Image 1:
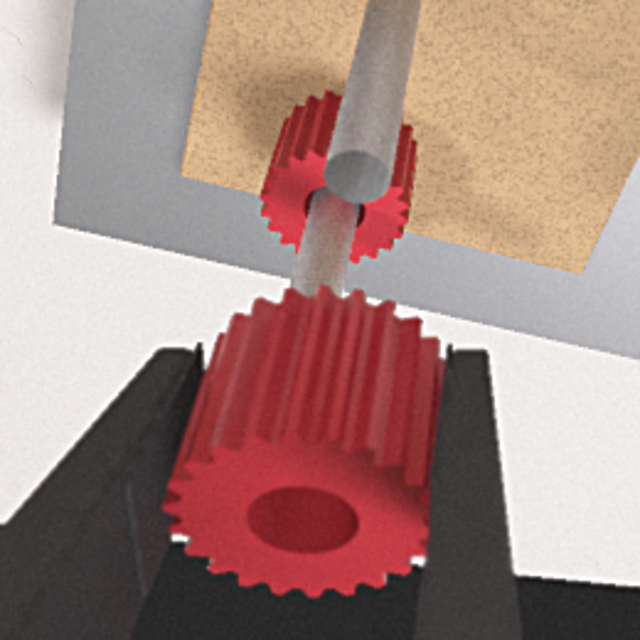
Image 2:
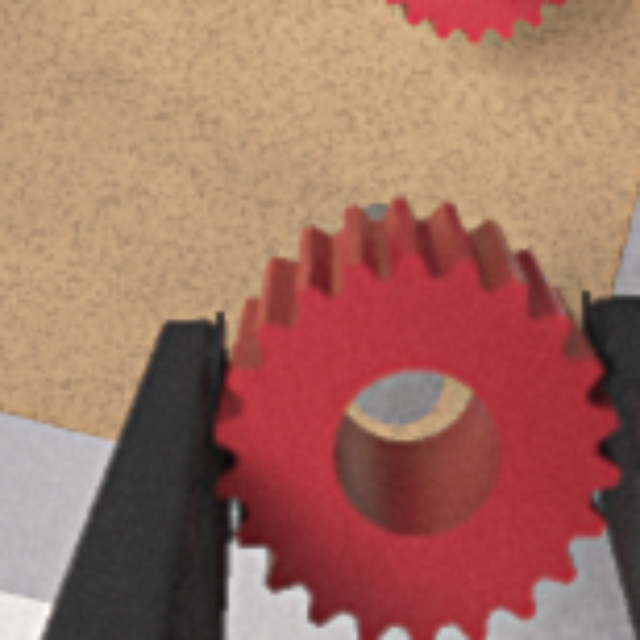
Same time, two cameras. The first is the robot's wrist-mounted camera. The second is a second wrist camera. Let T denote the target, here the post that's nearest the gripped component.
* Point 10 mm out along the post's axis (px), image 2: [400, 411]
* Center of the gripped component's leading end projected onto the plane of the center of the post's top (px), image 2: [393, 289]

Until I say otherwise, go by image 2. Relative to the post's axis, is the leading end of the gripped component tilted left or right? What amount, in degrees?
0 degrees

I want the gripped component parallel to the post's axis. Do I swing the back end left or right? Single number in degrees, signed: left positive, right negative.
0
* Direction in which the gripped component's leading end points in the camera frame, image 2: [0.01, -0.05, 1.00]
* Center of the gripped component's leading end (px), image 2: [404, 369]
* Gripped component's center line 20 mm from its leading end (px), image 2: [416, 448]
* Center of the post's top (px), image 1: [357, 177]
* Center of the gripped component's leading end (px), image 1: [332, 371]

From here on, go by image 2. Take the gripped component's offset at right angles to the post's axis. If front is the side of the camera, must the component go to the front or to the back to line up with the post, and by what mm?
To the back, 9 mm.

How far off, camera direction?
9 mm too close to the camera.
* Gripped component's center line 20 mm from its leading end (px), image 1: [305, 511]
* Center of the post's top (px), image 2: [396, 379]
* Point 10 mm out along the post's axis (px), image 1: [347, 223]
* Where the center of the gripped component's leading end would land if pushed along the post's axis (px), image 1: [361, 227]

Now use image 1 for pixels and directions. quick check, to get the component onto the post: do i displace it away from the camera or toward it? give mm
toward the camera, 9 mm

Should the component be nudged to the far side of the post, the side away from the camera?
No

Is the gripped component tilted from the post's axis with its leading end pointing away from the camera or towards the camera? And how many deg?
0 degrees
